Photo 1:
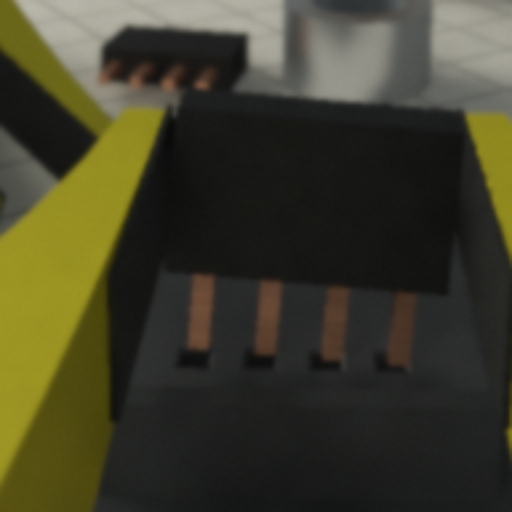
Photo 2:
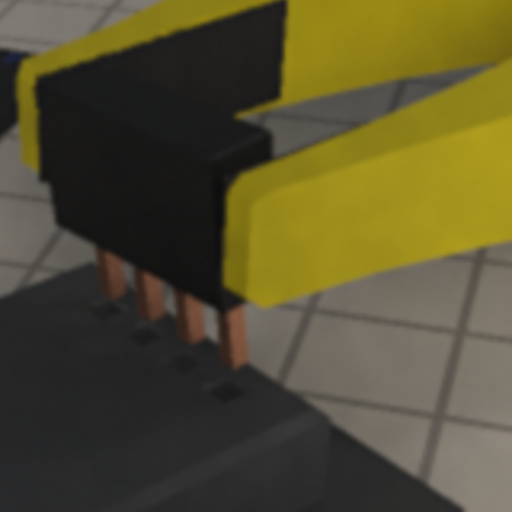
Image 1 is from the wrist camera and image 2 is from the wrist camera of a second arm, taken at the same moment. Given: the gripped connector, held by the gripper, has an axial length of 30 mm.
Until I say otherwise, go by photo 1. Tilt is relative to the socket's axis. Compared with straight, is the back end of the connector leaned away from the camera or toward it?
Away from the camera

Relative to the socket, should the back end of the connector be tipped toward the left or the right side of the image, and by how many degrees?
Toward the left side, 4.3 degrees

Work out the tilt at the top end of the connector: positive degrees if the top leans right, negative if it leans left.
+4.3°

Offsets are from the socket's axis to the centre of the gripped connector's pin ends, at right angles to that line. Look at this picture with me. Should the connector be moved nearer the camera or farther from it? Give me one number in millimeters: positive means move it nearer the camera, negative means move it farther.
-1.8 mm

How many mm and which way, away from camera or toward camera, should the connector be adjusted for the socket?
1.8 mm away from the camera.
